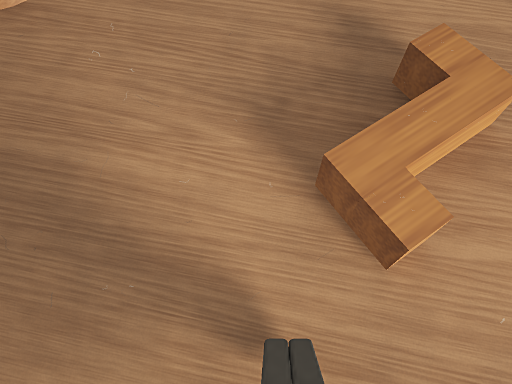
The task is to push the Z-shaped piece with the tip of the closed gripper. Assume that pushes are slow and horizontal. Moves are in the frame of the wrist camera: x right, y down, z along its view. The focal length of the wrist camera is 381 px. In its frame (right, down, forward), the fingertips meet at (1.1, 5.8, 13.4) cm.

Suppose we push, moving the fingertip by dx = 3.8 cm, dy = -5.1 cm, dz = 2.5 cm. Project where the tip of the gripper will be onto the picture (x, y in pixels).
(374, 208)

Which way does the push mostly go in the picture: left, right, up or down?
up

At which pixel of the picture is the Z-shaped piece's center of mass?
(417, 137)

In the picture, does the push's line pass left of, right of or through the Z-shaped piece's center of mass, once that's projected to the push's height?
Through it

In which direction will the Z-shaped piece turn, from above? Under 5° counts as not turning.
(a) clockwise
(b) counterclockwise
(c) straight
c
